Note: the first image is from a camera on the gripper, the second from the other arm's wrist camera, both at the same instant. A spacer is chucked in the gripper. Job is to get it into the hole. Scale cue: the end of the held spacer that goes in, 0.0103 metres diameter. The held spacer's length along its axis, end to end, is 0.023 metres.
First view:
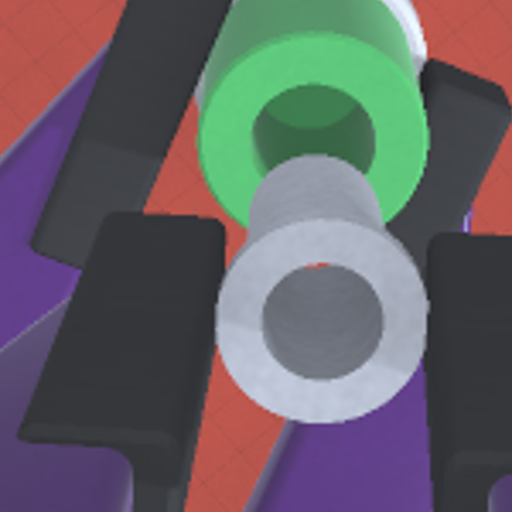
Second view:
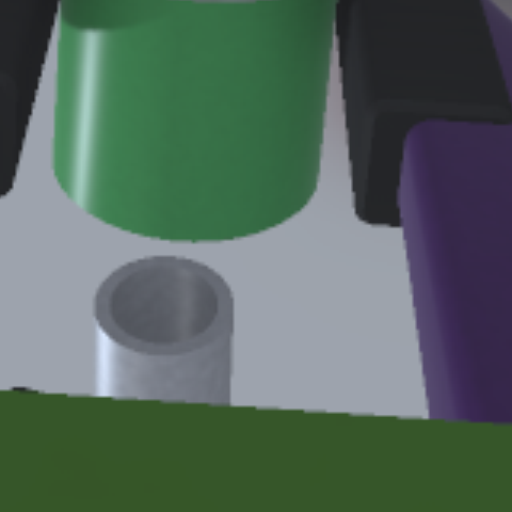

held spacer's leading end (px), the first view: (314, 218)
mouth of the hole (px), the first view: (313, 143)
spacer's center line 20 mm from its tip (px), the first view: (321, 307)
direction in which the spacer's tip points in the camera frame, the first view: [-0.05, -0.16, 0.98]
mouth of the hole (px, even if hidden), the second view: (185, 167)
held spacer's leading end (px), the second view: (164, 303)
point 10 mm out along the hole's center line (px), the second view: (176, 285)
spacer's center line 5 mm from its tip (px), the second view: (163, 356)
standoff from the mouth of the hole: 10.1 mm
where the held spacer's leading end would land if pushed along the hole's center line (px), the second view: (172, 182)
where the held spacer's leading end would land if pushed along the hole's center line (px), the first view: (312, 169)
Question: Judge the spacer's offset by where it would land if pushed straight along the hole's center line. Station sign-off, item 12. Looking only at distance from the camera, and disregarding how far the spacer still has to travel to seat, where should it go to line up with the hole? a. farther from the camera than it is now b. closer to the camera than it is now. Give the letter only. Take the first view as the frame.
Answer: b
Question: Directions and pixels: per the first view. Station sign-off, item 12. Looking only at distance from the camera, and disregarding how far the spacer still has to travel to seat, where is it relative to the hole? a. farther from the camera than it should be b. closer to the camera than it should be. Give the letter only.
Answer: a
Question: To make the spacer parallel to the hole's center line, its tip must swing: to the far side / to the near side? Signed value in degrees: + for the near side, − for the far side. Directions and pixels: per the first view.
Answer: 6.7
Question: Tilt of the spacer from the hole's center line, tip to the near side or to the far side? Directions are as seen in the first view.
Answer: far side
